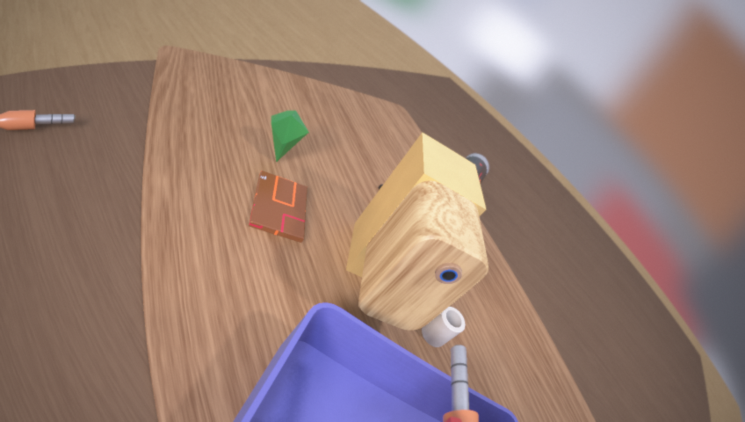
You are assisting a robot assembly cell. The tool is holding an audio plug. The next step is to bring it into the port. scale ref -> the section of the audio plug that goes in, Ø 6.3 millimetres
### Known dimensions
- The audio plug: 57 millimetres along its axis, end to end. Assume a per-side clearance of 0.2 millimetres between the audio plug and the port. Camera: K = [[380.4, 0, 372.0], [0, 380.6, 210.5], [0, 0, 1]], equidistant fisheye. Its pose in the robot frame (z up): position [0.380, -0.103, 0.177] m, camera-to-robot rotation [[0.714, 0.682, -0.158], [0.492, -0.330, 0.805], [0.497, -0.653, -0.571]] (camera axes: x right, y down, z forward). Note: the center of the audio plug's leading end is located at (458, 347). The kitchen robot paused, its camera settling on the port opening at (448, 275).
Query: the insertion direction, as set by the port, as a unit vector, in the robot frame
[-0.48, 0.88, 0.00]

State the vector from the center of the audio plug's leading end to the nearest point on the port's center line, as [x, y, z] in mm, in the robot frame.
[-0.3, -0.1, -2.8]

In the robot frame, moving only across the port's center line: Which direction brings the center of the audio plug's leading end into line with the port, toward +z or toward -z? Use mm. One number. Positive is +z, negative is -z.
-3

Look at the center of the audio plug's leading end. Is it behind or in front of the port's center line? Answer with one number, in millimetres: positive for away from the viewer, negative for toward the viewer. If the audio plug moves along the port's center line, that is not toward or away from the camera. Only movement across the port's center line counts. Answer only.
-2

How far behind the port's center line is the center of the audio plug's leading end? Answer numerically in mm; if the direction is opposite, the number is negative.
-2

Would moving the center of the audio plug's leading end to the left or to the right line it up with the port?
left

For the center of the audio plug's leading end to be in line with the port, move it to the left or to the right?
left

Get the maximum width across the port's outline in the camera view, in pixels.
14

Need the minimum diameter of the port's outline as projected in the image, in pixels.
9

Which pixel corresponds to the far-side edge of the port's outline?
(449, 280)

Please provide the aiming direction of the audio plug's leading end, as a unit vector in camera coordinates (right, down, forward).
[0.10, -0.62, 0.78]

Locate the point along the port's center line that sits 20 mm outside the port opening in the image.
(451, 309)

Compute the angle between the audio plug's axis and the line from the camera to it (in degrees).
58.8

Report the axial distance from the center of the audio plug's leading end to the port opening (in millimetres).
41

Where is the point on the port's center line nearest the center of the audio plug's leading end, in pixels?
(453, 350)

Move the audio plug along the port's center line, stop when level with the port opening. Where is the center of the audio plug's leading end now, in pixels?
(452, 272)

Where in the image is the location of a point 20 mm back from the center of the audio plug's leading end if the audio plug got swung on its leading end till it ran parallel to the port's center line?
(460, 391)
